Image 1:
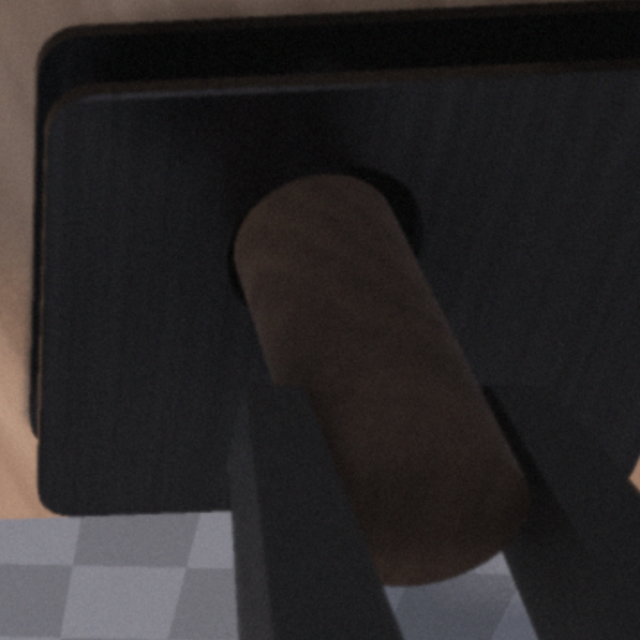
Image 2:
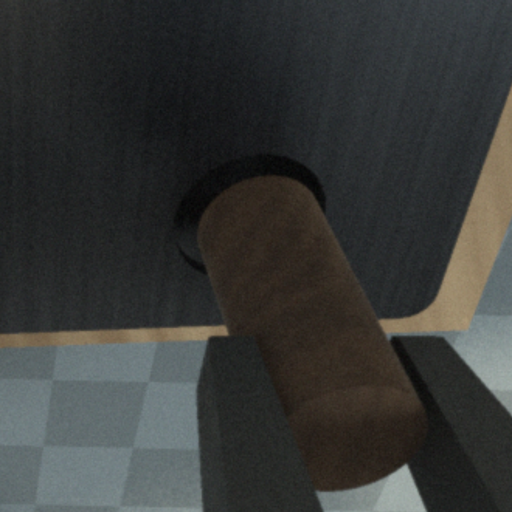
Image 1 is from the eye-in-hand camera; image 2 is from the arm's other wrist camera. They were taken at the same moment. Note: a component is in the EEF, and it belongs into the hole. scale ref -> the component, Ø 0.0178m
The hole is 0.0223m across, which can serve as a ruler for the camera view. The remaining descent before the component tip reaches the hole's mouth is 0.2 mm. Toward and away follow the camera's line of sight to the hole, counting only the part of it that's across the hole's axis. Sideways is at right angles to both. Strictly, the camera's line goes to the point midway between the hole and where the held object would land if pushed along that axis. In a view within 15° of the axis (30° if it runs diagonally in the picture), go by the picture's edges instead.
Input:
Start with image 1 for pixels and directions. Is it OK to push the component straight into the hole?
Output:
No. Move the component 1.8 mm away from the camera. Then push it straight in.

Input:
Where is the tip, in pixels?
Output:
x=313, y=242

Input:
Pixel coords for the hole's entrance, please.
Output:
x=324, y=249

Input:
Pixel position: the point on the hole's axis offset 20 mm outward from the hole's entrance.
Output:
x=370, y=359

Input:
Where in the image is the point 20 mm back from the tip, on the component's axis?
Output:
x=357, y=351

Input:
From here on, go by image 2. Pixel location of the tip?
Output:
x=257, y=227

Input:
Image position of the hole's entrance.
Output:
x=248, y=220

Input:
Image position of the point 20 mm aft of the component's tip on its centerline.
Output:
x=293, y=311

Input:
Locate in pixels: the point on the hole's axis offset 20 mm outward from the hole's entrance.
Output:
x=282, y=303

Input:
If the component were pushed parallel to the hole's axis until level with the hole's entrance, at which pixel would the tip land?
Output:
x=257, y=226

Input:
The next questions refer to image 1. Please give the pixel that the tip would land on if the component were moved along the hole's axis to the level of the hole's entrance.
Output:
x=312, y=241

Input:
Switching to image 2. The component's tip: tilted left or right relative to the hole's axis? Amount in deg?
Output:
0°
